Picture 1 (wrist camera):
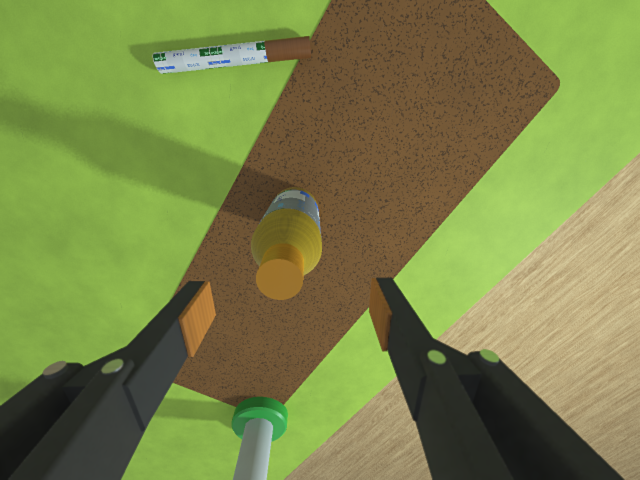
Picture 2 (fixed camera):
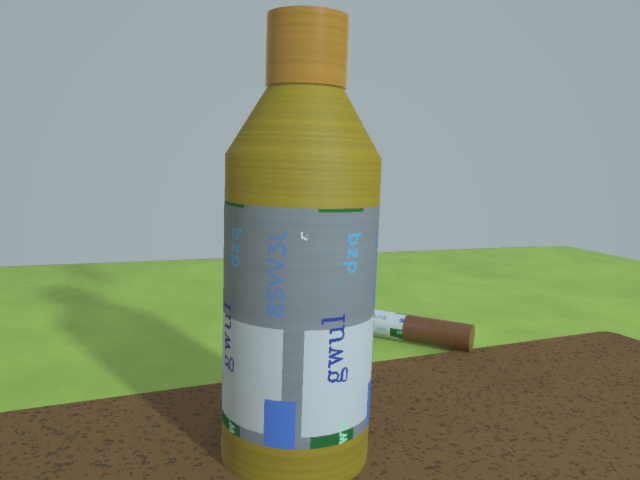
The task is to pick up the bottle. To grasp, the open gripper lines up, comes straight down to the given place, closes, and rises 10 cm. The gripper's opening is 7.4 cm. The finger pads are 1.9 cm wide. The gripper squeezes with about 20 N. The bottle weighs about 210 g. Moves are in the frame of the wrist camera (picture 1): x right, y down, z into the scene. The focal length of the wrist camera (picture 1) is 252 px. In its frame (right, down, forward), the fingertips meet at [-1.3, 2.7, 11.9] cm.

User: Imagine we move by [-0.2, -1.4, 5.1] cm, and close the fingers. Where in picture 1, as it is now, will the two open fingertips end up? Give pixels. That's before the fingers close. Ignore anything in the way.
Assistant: [241, 260] and [351, 258]

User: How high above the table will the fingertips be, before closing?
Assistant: 13.5 cm

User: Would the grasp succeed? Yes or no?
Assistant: Yes

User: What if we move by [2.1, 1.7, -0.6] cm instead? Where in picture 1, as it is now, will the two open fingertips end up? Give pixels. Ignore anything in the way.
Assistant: [254, 339] and [418, 335]

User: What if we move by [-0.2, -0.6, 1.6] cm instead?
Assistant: [221, 280] and [360, 278]

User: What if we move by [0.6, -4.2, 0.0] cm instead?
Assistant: [226, 209] and [382, 207]

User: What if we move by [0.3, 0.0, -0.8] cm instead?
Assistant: [211, 302] and [379, 299]
